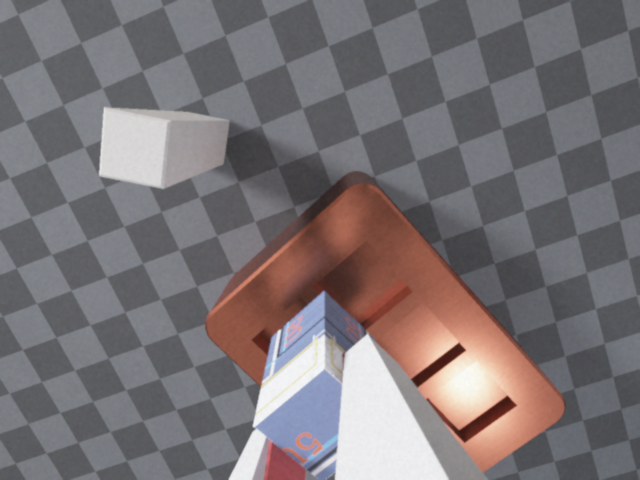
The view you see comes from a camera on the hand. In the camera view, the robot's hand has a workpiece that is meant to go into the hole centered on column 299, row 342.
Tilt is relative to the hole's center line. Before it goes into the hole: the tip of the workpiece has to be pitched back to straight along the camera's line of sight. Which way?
Away from the lens
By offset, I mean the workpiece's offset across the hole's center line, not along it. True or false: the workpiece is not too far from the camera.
True
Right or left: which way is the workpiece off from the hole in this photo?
It's off to the right.
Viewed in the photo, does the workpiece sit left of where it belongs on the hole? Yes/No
No
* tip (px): (323, 337)
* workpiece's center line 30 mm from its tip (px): (323, 405)
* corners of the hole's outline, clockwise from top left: (251, 339), (300, 296), (347, 344), (297, 385)
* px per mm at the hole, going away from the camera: 2.8
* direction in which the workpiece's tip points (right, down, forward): [0.01, -0.31, 0.95]
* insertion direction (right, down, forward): [0.02, -0.25, 0.97]
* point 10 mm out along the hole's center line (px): (297, 357)
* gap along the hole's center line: 11.5 mm
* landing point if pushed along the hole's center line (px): (323, 320)
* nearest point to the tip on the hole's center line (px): (296, 360)
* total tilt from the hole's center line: 3.7°
